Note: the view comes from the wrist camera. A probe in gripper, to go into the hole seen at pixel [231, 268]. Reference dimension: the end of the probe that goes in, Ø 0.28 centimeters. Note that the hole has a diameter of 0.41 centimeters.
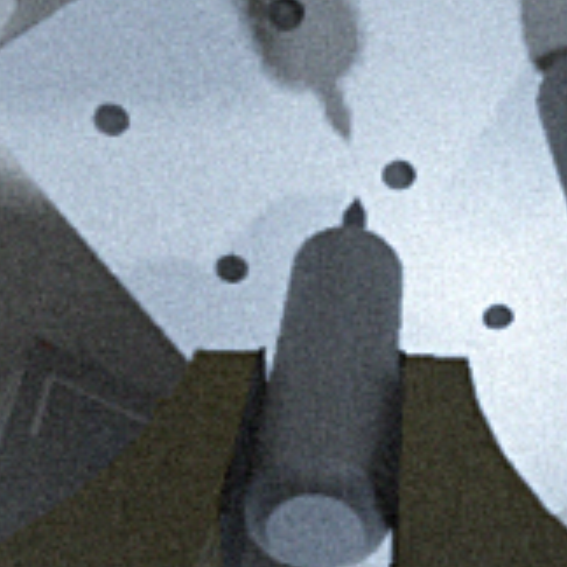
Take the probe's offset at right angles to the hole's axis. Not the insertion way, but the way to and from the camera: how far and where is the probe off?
13.7 mm too close to the camera
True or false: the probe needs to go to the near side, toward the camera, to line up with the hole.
False
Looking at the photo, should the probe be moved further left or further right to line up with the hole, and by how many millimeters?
Further left, 14.1 mm
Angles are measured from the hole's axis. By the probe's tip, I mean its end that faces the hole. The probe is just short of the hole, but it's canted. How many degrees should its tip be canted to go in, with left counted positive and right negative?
+4°
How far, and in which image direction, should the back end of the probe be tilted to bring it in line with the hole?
4° to the right
